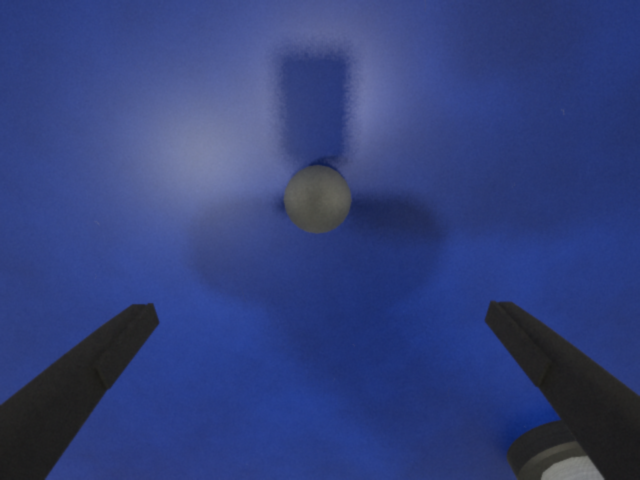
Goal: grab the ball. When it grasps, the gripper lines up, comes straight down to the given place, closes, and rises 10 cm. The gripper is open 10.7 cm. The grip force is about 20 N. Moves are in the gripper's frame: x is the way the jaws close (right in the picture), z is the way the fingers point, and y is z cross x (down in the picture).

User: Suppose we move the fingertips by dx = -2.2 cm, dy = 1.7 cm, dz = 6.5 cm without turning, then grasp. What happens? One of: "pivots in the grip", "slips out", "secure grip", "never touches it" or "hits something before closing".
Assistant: never touches it

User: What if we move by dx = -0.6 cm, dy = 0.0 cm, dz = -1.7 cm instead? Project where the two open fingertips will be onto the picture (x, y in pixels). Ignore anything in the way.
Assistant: [100, 354] and [497, 352]

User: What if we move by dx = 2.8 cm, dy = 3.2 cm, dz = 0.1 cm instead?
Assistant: [254, 377] and [539, 376]

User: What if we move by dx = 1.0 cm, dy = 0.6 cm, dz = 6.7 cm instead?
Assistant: [243, 240] and [436, 238]

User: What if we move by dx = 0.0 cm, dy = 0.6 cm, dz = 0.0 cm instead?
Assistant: [162, 327] and [481, 325]
